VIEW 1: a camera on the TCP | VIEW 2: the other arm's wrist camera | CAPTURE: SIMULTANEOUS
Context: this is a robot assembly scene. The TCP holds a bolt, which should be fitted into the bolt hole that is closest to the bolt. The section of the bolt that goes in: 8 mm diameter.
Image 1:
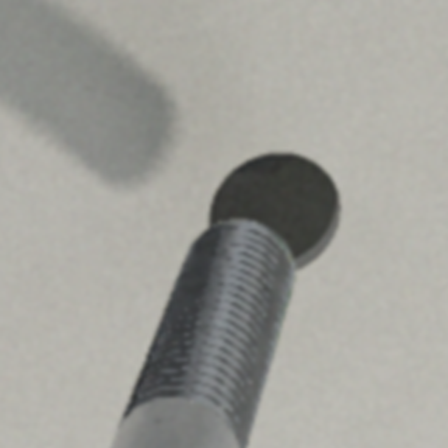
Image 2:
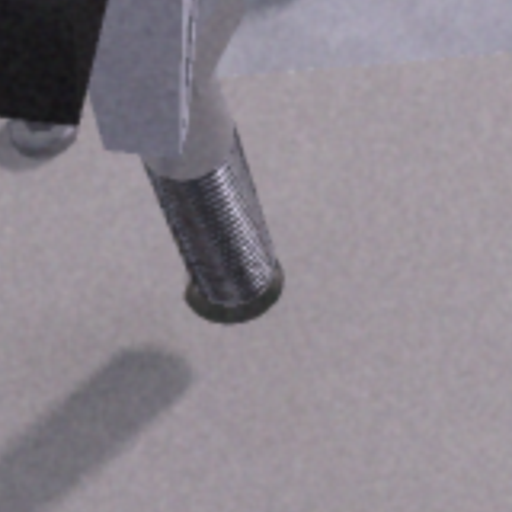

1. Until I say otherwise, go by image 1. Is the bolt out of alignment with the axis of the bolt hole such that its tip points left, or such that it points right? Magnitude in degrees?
13° right
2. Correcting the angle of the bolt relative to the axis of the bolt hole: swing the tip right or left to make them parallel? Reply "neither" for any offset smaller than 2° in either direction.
Left
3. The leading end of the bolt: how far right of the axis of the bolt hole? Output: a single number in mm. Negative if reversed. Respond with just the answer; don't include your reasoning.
-3.3
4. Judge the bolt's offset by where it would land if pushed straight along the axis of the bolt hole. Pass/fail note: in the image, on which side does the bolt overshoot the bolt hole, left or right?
Left
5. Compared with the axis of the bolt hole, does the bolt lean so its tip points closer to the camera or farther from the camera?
Farther
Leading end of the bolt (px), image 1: [240, 271]
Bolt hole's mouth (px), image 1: [274, 215]
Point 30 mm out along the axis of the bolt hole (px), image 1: [335, 415]
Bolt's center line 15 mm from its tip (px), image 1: [207, 366]
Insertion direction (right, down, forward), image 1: [0.00, -0.59, 0.81]
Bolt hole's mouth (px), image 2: [232, 282]
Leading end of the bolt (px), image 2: [232, 265]
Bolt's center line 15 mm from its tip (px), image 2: [208, 198]
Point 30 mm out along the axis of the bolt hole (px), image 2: [196, 68]
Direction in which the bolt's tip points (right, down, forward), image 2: [0.07, 0.45, 0.89]
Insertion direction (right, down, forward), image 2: [0.04, 0.66, 0.75]
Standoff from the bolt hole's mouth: 6.9 mm
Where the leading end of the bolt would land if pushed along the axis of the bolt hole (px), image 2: [240, 310]
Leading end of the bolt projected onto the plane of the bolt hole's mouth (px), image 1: [229, 230]
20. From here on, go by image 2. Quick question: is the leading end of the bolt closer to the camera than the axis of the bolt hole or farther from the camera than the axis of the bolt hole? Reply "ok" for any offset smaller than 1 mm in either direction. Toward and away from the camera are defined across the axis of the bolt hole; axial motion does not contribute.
Closer
